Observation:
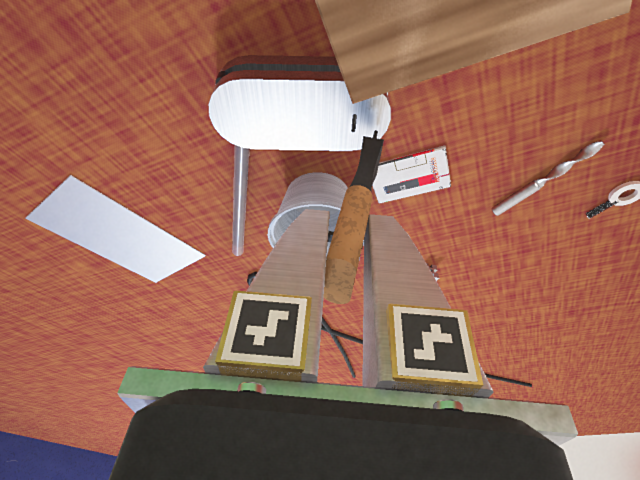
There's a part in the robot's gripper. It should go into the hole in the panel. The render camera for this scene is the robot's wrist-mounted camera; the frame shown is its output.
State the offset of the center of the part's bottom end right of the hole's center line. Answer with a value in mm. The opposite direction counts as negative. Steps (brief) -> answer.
Tip at (374, 138), hole at (354, 123)
Gap along the axis ≈ 5.5 mm
Pushed straight in, it lands at (373, 130)
Its miss has a component of 19.1 px right
Scale that way ≈ 2.58 px/mm
Offset = 19.1 / 2.58 = 7.4 mm
Final answer: +7.4
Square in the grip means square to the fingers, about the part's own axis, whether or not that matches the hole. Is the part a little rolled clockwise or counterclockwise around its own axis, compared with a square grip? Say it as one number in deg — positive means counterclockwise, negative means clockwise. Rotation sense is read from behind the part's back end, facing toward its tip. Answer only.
0
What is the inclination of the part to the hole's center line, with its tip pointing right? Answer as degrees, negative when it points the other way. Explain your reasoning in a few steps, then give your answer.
Tip at (374, 138)
50 mm back along its center line: (350, 234)
If it were straight, that would be at (386, 241)
The difference has a component of 35.5 px left
At about 3.33 px/mm, that's 35.5 / 3.33 = 10.7 mm
Its back end leans asin(10.7 / 50) = 12° that way, so its tip points right
Final answer: +12
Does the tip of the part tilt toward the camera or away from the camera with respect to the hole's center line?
away
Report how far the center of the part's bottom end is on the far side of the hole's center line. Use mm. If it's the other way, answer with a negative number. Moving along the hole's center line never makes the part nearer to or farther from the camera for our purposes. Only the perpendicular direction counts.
+4.2
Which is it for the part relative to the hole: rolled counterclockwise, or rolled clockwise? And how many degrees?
2° clockwise
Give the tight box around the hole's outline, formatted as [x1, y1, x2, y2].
[351, 114, 357, 132]
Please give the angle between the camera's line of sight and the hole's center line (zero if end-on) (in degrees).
35
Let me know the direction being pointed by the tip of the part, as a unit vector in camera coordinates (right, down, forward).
[0.24, -0.74, 0.63]
